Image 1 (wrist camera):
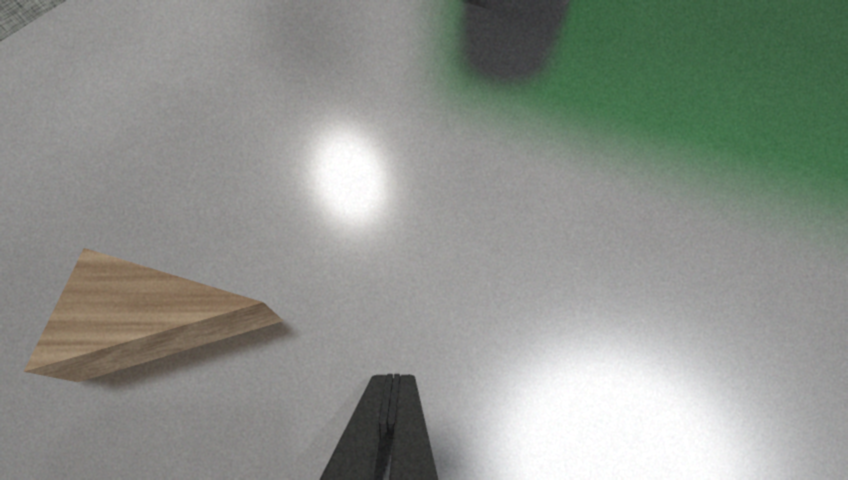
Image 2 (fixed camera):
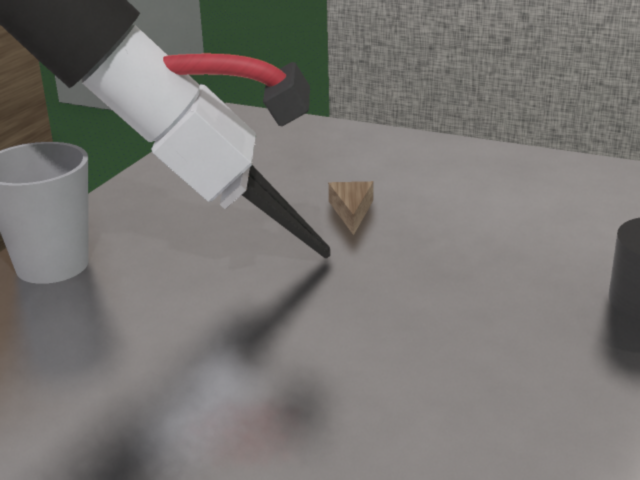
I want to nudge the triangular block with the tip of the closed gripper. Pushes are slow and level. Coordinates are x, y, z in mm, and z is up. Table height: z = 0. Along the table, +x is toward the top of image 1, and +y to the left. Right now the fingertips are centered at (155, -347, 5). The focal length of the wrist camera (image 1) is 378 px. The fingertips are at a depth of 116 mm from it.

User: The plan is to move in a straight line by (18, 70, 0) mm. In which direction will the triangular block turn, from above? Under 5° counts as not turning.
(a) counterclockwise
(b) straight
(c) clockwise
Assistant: a

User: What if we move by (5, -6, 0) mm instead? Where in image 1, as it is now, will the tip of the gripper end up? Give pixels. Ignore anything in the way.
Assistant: (414, 364)
